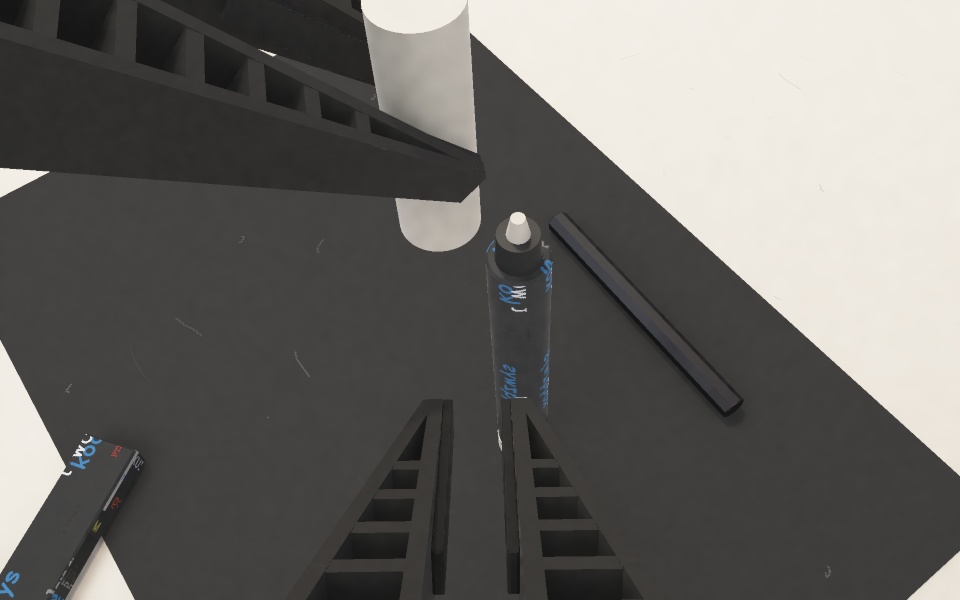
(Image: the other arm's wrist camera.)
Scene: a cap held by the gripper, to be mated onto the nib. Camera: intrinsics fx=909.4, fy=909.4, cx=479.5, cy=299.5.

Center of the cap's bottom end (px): x=440, y=220
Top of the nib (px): x=517, y=218
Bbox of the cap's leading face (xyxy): [400, 189, 480, 252]
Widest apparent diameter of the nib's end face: 15 px
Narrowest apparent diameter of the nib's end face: 12 px
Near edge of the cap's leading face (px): x=442, y=252
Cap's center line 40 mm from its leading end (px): x=419, y=42
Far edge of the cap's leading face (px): x=439, y=189
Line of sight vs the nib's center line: 37.2°
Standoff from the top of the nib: 1.1 cm
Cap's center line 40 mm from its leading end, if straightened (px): x=416, y=50
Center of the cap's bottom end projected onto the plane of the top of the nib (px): x=445, y=255
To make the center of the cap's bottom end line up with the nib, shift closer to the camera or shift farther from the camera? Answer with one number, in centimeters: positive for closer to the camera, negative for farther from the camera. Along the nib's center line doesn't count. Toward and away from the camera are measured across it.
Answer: -0.7
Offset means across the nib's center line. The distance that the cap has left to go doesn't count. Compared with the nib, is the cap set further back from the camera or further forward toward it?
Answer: Further forward
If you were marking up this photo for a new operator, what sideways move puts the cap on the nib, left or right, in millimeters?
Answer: Right, 14 mm
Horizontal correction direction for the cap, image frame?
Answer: right
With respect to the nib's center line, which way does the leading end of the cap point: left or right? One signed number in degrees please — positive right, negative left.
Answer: -0.7
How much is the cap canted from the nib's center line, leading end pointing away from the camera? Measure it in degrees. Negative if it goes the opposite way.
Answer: -2.2
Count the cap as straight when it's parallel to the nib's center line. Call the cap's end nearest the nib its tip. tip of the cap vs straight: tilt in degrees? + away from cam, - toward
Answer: -2.2°
